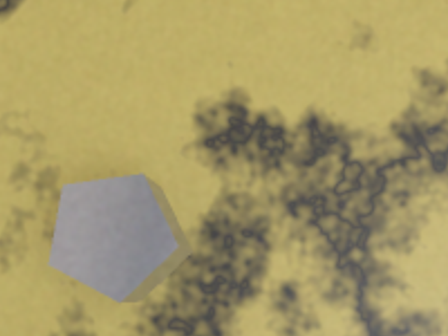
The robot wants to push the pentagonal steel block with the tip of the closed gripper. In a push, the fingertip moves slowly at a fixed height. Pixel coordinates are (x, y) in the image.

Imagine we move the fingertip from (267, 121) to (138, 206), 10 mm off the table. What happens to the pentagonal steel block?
It slides, and turns counterclockwise by about 30° (seen from above).

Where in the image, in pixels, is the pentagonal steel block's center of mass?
(122, 238)

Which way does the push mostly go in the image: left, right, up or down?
left
